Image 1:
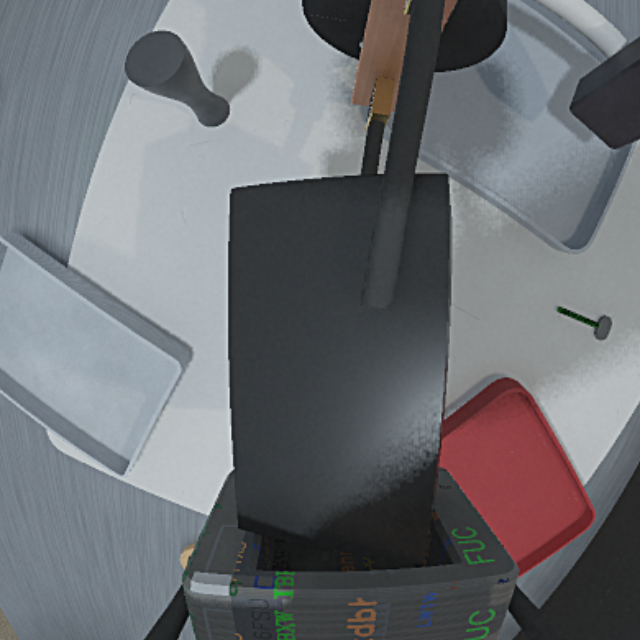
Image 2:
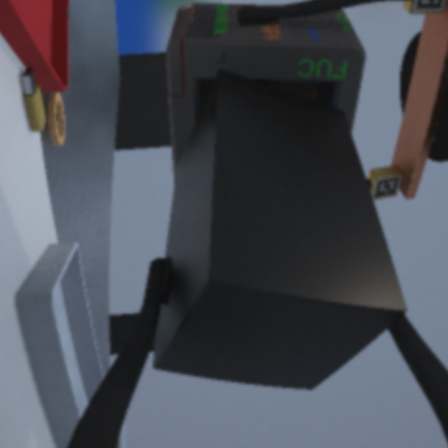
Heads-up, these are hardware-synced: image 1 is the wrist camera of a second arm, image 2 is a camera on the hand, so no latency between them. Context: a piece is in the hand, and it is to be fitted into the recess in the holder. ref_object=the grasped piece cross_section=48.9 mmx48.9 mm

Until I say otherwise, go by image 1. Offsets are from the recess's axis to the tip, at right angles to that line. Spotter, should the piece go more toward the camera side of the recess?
Yes

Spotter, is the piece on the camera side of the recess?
No

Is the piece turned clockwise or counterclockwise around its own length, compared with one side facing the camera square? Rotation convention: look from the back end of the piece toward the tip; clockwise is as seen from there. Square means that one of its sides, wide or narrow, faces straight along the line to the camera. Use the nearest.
clockwise

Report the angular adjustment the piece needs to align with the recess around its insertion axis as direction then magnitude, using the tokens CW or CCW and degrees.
CCW 20

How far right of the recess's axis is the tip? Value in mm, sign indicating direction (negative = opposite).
0

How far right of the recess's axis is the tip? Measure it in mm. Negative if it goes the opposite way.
0

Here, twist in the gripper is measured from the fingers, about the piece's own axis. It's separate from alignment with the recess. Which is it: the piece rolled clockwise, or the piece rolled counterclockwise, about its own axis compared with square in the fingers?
clockwise

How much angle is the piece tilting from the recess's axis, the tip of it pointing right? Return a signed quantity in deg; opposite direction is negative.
0
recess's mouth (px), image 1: x=349, y=516
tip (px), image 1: x=350, y=505
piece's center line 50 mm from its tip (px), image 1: x=356, y=338
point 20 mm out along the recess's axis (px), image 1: x=351, y=454
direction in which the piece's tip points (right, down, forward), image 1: [-0.02, 0.99, 0.16]
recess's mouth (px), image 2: x=264, y=138
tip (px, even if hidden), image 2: x=257, y=140
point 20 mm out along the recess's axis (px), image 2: x=267, y=172
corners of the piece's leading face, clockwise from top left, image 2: x=220, y=69, x=341, y=110, x=287, y=196, x=178, y=166
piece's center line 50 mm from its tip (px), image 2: x=264, y=241
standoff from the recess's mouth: 2 mm
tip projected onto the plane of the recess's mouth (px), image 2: x=257, y=137
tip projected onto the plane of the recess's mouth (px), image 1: x=350, y=511

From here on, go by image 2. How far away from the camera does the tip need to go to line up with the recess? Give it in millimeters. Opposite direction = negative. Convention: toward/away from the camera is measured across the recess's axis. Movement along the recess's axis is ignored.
1
